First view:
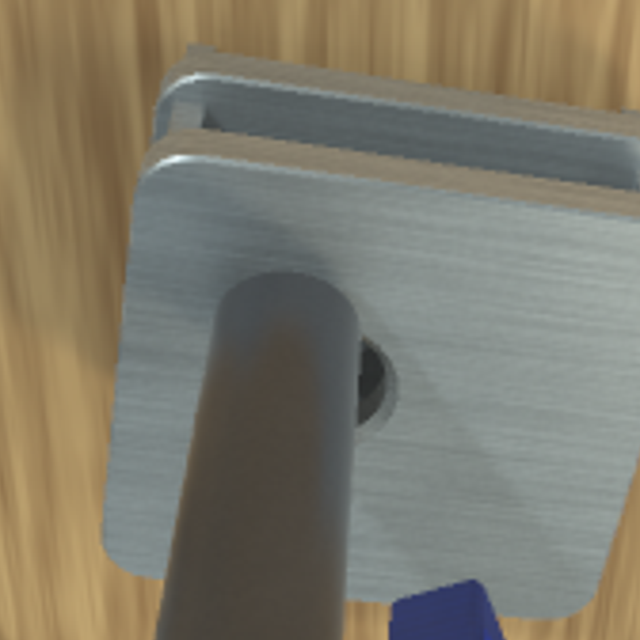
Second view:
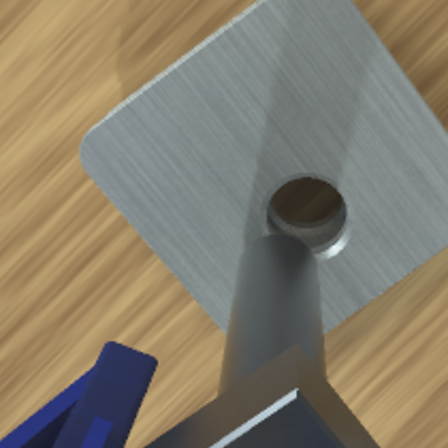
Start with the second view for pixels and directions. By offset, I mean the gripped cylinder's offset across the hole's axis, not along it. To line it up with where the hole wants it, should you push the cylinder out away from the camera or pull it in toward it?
Pull in
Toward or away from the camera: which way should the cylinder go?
Toward the camera
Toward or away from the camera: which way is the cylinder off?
Away from the camera
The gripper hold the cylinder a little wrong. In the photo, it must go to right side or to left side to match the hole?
Right side
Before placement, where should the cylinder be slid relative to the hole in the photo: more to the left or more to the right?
It should be slid more to the right.
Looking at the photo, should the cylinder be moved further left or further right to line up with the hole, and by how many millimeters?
Further right, 4.9 mm
